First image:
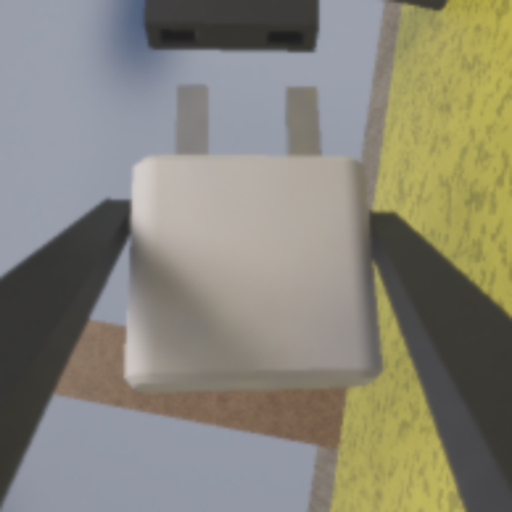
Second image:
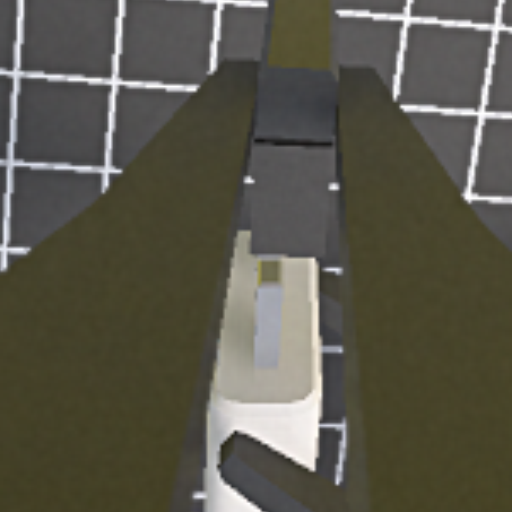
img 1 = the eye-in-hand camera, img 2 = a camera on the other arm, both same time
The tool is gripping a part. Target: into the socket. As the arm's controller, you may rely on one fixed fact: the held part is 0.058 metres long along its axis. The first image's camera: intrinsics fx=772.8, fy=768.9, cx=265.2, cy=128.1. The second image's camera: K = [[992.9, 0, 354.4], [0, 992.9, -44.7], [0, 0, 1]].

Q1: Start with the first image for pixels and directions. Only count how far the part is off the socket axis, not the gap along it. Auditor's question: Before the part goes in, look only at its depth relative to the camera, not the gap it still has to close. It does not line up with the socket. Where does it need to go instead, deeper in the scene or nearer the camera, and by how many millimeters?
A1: Nearer the camera, 2.9 mm

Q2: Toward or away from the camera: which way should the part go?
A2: Toward the camera

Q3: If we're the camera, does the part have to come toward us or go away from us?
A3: toward us

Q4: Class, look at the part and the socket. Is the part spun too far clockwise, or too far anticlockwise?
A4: clockwise

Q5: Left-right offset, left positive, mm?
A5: -3.2 mm

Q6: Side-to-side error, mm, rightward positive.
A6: 3.2 mm

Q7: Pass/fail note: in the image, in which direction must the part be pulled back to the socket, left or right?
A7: Left

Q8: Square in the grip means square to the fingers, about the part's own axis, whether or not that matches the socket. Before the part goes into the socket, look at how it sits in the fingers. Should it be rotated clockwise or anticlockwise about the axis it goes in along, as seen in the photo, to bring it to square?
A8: It should be rotated anticlockwise.

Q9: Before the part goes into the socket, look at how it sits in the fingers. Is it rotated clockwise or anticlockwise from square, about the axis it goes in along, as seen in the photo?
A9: It's rotated clockwise from square.

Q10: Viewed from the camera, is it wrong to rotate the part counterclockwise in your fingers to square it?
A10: No

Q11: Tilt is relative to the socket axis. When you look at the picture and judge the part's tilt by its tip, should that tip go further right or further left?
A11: The tip should go further right.

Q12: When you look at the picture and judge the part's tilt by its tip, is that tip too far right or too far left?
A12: The tip is too far left.

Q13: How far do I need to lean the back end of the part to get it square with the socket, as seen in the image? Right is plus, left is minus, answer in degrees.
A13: -2.1°
